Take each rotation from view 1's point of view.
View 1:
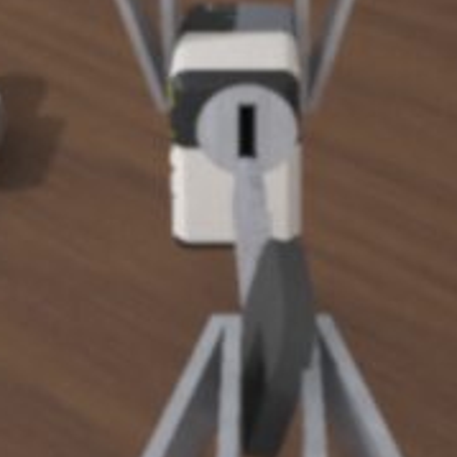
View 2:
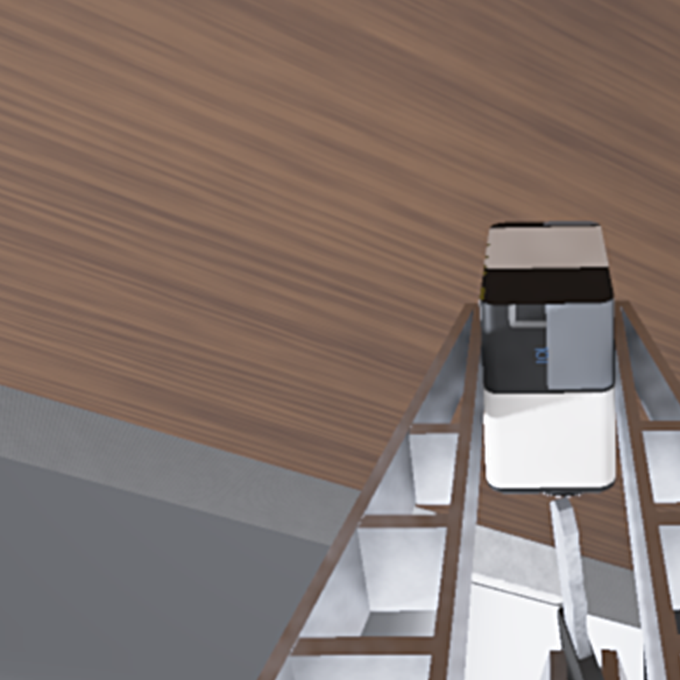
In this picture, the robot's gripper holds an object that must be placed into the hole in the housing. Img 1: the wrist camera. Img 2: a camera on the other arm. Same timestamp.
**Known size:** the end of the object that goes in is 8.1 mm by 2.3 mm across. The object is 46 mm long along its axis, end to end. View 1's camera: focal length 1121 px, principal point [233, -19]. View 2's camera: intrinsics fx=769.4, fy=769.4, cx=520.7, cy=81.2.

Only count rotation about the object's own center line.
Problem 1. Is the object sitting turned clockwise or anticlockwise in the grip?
clockwise
